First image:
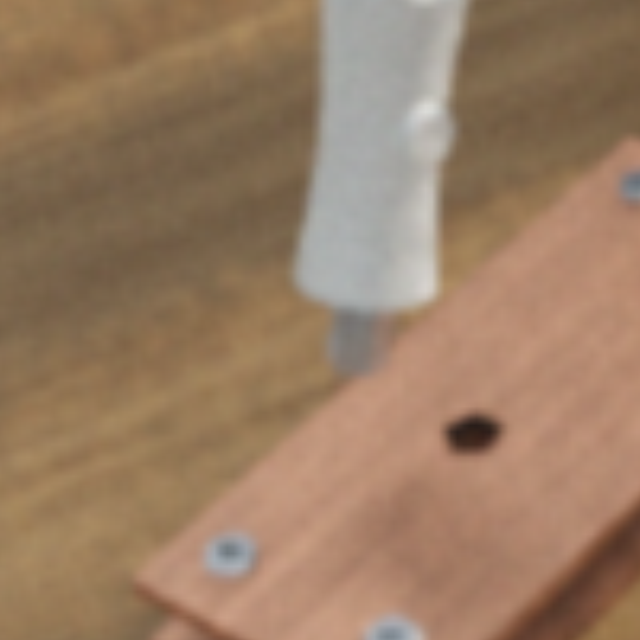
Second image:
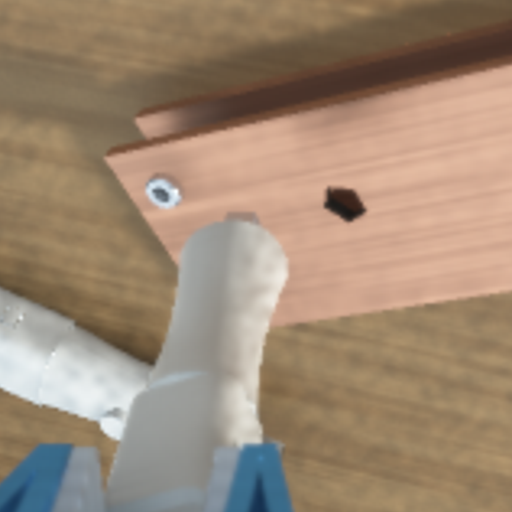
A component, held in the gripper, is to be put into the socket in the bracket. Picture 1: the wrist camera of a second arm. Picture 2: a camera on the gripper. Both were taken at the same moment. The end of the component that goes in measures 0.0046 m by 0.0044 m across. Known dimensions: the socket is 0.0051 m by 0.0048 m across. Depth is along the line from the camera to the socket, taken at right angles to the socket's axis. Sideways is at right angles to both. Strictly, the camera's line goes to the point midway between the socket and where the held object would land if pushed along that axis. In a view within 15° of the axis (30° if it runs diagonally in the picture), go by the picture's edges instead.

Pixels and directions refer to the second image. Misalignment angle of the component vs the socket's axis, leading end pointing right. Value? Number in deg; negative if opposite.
-11

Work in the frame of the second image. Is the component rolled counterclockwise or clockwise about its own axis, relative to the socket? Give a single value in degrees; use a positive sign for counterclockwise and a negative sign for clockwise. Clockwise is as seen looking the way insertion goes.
-7

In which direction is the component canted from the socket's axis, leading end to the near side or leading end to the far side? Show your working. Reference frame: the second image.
If it were straight, the component would be seen about 50° from end-on
It's seen about 33° from end-on
Its tail end leans 50 - 33 = 17° to the near side, so its leading end points to the far side
So: far side
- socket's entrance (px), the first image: [472, 433]
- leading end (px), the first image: [356, 365]
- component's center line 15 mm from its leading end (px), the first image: [375, 180]
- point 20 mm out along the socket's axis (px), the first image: [444, 235]
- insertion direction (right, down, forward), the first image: [0.05, 0.63, 0.78]
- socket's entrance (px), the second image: [344, 203]
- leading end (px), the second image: [242, 227]
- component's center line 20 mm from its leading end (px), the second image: [214, 344]
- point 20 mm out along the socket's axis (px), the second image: [266, 337]
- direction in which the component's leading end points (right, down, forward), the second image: [0.00, -0.42, 0.91]
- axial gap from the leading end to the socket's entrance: 8.8 mm
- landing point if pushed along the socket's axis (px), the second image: [277, 172]
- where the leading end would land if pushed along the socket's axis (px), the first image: [371, 449]
